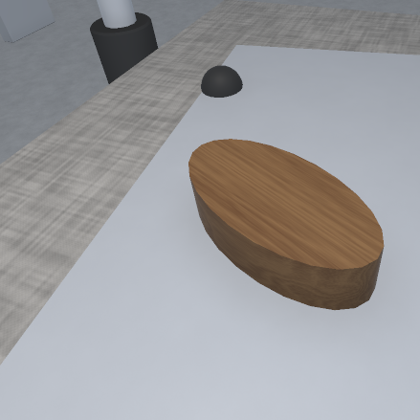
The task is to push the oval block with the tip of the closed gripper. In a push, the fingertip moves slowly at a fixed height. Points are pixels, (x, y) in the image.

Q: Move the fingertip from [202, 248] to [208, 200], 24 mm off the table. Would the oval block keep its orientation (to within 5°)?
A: No.
